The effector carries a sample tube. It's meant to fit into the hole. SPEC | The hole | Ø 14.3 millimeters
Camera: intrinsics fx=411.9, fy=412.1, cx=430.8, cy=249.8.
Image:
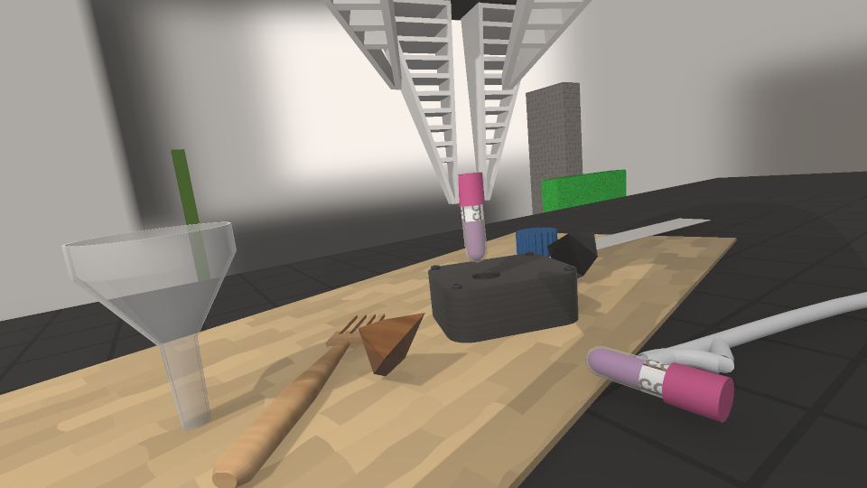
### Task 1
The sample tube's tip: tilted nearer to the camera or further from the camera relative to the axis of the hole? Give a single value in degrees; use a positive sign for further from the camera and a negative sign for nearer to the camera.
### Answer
1
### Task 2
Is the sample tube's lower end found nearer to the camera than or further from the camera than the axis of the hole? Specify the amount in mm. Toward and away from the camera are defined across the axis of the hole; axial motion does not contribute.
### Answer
Nearer, 2.8 mm
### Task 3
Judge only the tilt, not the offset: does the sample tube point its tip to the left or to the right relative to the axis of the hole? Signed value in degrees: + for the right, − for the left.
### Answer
1
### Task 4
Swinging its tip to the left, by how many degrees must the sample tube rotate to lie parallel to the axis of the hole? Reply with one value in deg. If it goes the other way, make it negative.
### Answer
1
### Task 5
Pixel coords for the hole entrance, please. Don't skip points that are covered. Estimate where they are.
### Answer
[486, 274]
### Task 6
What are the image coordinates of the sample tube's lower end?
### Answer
[477, 261]
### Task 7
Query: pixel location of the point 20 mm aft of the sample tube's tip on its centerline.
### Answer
[473, 221]
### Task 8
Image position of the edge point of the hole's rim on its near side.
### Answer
[486, 278]
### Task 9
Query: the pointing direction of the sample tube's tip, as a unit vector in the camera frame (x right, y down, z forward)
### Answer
[0.12, 0.97, 0.20]
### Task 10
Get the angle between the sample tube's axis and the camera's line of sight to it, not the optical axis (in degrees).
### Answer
76°
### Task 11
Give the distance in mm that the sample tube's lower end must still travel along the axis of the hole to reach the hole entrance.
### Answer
7.7 mm
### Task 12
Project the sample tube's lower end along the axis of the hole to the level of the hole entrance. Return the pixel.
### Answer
[478, 276]
